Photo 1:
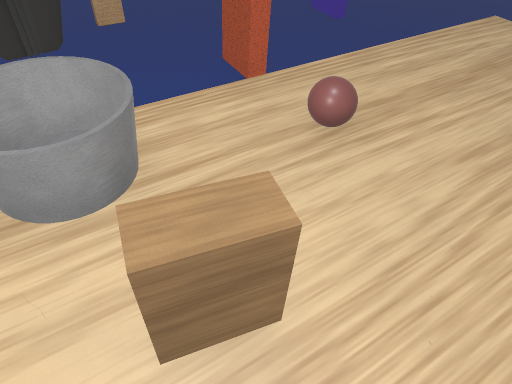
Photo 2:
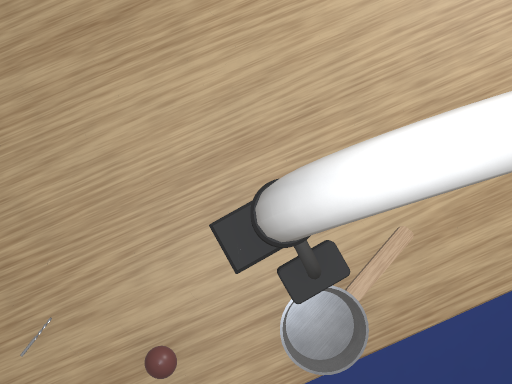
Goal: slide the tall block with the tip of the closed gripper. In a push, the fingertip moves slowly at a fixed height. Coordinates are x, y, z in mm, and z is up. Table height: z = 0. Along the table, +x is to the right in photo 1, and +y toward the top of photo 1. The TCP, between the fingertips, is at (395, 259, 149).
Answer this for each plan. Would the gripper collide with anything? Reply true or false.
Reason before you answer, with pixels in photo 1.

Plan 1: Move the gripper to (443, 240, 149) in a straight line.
Path of the gripper's tip: (30, 50) to (243, 104)
Height above the table: 149 mm to 149 mm
Nothing is in the way.
Answer: false
